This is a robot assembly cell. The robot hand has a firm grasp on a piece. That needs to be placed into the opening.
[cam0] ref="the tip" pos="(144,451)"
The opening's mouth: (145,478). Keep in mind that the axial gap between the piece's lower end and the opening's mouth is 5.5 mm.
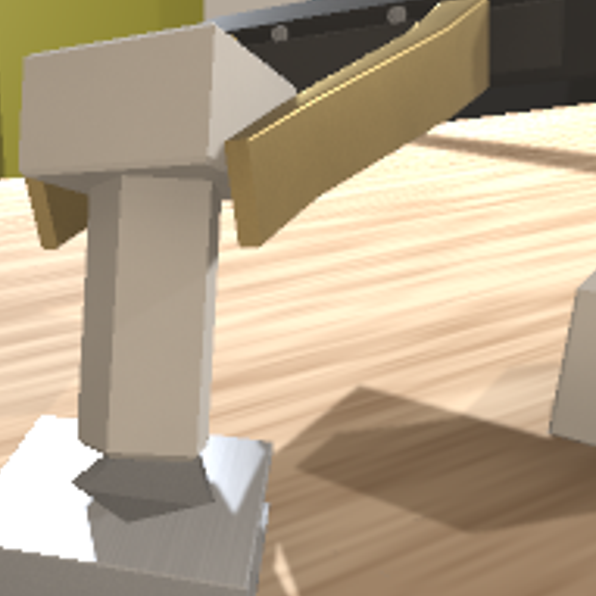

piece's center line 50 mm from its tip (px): (158,188)
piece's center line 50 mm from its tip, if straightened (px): (141,190)
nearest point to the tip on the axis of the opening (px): (145,454)
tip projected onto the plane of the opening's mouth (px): (144,476)
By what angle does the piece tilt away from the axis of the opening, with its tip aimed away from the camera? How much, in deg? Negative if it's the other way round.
-22
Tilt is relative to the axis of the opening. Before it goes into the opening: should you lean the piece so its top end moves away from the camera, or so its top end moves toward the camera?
toward
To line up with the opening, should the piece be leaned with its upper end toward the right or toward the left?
Its upper end should be leaned toward the left.
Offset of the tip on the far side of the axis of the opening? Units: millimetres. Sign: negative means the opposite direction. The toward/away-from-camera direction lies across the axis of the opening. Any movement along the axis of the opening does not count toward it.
1.0
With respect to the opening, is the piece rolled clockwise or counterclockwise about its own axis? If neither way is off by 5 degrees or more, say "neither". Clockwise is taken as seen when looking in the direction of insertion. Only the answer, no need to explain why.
clockwise
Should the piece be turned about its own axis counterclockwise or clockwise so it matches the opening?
counterclockwise
